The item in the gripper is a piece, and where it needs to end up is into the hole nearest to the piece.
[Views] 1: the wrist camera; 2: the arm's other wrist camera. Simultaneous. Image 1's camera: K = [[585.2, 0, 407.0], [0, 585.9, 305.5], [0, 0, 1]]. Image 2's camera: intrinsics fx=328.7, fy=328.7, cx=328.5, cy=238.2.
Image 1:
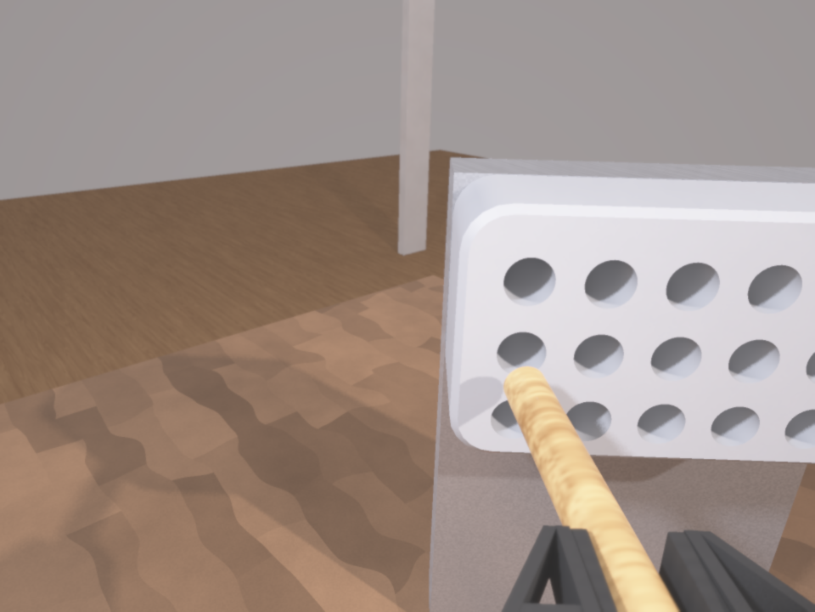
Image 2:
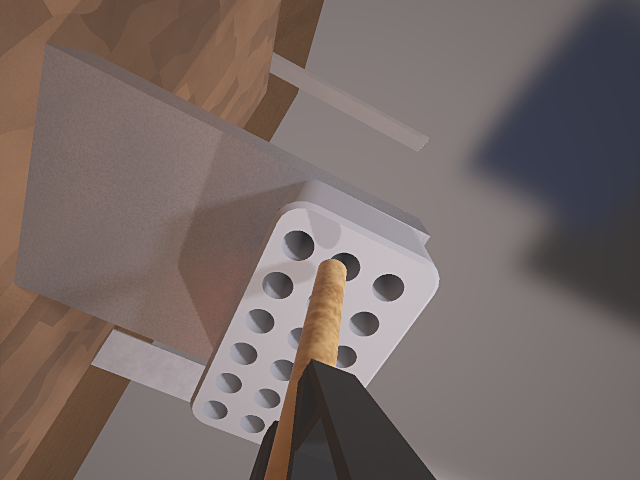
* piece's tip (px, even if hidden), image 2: (332, 269)
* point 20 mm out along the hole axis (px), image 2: (343, 301)
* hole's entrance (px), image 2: (343, 267)
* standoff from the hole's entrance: 5 mm

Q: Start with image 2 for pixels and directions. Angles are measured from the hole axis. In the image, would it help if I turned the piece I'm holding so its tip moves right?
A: No

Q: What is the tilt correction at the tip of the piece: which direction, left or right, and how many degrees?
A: Left, 4°
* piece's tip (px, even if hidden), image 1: (522, 382)

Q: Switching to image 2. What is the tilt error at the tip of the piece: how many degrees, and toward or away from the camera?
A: 6° toward the camera

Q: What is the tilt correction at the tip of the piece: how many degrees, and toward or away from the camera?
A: 6° away from the camera
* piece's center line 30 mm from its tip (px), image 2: (319, 339)

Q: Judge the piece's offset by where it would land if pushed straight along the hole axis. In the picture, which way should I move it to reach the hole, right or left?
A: right

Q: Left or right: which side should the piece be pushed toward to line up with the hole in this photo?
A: right
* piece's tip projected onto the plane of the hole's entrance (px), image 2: (333, 262)
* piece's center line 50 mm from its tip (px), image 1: (621, 577)
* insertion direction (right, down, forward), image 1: [0.03, -0.39, 0.92]
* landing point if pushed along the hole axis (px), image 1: (519, 370)

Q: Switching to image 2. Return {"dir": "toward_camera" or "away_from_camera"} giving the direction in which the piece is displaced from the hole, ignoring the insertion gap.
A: {"dir": "toward_camera"}
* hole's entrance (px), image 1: (521, 354)

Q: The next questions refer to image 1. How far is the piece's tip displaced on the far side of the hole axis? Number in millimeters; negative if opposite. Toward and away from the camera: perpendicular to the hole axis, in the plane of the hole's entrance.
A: 4

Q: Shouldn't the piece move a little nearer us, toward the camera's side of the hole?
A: Yes

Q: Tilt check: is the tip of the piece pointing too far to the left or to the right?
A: left

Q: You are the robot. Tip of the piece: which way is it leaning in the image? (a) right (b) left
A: b
